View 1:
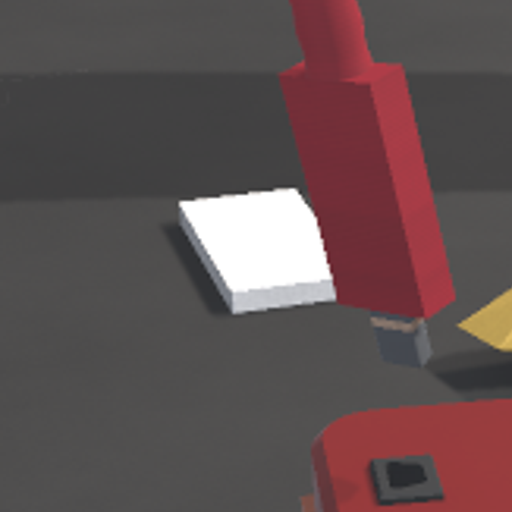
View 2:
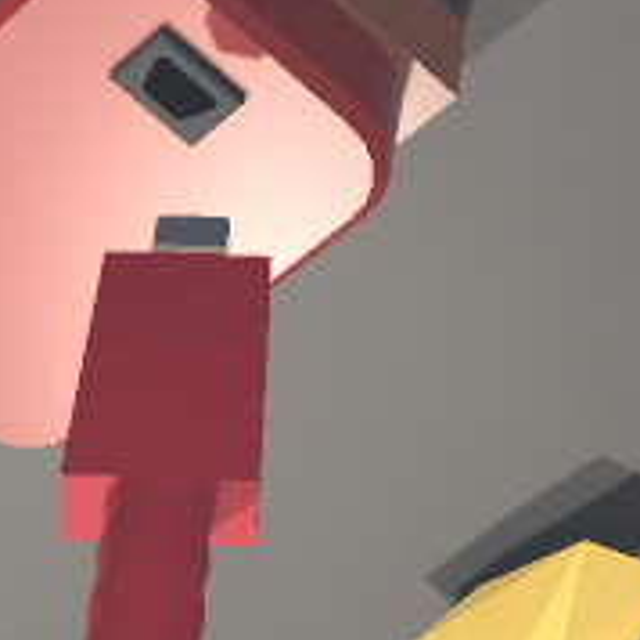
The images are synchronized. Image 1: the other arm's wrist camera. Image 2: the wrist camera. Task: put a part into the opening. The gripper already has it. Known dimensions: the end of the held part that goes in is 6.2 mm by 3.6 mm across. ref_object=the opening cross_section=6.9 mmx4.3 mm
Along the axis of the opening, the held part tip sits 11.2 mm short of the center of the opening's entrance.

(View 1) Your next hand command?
Tilt the part's rear end 10.1° to the right, pivoting on its tip. Twist it 41.8° clockwise, as seen from its rear end. Shift the part 1 mm to the left and 7 mm nearer to the camera. Then guide it straight in.
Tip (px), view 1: (410, 358)
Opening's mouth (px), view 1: (406, 474)
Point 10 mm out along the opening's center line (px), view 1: (402, 394)
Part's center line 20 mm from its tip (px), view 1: (370, 193)
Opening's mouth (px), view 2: (175, 92)
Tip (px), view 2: (193, 233)
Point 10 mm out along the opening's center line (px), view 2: (151, 162)
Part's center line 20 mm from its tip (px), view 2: (174, 382)
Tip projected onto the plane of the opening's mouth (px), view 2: (217, 151)
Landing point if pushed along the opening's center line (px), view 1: (414, 447)
